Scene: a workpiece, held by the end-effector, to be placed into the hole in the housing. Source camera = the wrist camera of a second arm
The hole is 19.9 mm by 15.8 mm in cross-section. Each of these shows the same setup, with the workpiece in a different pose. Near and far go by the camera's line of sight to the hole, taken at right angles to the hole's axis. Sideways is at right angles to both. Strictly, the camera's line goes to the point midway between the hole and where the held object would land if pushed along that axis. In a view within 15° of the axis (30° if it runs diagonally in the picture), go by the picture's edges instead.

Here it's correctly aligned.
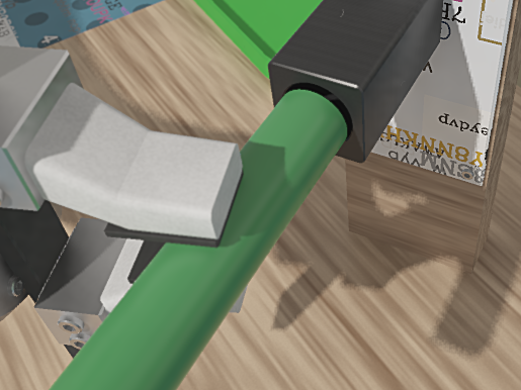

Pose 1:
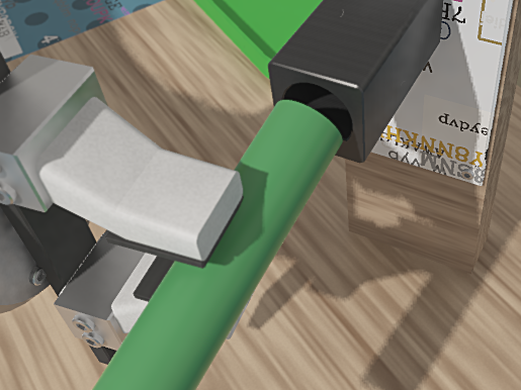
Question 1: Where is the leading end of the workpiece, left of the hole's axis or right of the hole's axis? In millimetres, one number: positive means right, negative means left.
-0.2
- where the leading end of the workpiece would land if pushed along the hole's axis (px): (316, 114)

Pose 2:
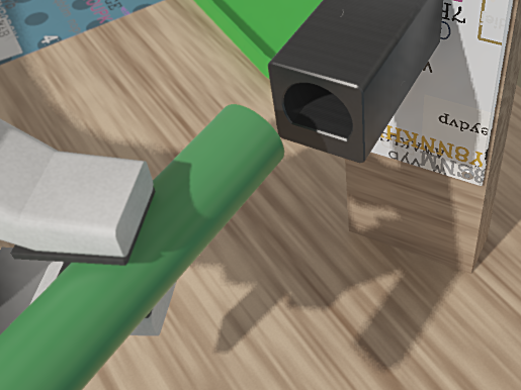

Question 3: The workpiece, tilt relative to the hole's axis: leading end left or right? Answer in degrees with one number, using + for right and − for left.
+3.7

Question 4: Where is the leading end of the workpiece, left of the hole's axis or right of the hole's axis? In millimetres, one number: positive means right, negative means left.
-9.9
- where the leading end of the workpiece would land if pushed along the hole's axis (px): (278, 102)

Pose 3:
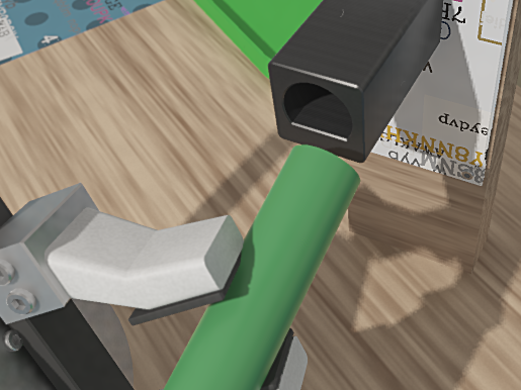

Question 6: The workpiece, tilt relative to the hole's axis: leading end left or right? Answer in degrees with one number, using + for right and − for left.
-7.1

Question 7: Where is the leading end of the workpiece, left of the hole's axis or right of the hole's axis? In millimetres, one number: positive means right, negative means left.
+9.4
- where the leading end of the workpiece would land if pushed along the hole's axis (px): (342, 142)
